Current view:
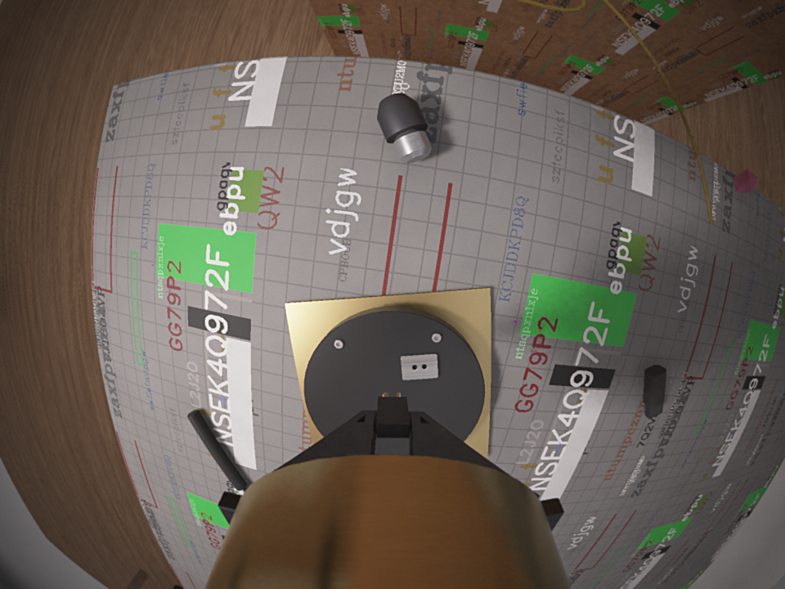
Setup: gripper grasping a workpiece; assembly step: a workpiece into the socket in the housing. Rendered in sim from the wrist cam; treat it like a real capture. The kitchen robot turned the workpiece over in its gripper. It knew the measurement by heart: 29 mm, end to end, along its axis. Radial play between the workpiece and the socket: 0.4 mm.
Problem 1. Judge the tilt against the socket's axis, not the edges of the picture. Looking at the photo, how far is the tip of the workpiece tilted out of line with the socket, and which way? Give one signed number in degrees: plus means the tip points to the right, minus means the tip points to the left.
-4°

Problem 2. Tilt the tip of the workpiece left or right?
Right

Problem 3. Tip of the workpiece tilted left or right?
Left

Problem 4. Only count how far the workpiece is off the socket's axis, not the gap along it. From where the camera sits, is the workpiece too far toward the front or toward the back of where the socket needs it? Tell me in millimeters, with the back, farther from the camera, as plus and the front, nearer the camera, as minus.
-4.5 mm

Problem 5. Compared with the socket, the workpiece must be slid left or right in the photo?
Right

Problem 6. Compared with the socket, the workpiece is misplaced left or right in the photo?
Left

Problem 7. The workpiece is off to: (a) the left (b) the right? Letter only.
a

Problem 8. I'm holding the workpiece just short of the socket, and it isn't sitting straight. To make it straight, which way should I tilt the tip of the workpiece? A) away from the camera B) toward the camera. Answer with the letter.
B

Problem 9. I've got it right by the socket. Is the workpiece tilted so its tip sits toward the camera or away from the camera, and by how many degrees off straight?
Tip away from the camera, 2°
